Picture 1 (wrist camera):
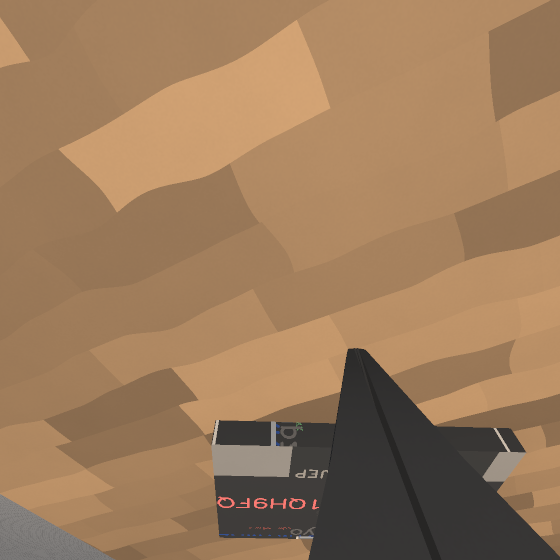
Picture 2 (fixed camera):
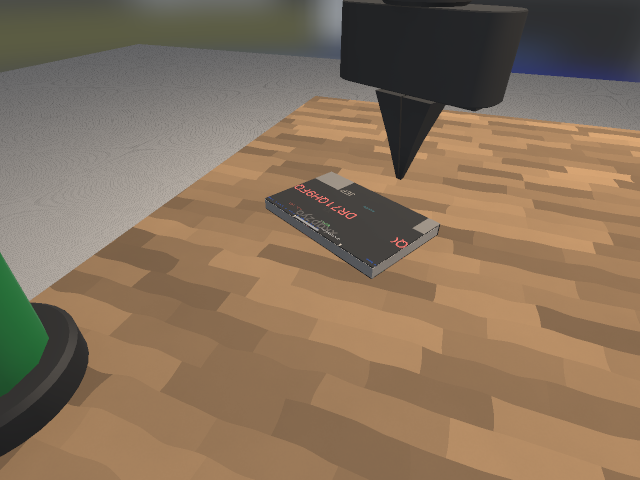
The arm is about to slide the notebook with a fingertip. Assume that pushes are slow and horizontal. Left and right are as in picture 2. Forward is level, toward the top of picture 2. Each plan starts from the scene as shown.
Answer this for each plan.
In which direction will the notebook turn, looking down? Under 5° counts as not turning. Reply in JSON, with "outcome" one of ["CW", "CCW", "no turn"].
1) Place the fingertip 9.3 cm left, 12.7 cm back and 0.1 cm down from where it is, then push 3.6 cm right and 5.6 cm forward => {"outcome": "no turn"}
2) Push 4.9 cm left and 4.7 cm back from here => {"outcome": "CCW"}
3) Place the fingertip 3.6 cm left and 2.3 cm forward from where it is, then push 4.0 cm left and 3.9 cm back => {"outcome": "CCW"}
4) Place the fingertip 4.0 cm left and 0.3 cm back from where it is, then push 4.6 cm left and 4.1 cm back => {"outcome": "CCW"}
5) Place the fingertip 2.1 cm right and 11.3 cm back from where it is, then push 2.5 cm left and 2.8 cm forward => {"outcome": "CCW"}
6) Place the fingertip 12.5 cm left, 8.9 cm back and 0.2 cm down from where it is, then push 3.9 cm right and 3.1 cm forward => {"outcome": "CW"}
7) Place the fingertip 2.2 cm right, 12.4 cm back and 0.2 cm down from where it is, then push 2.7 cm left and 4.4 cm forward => {"outcome": "CCW"}
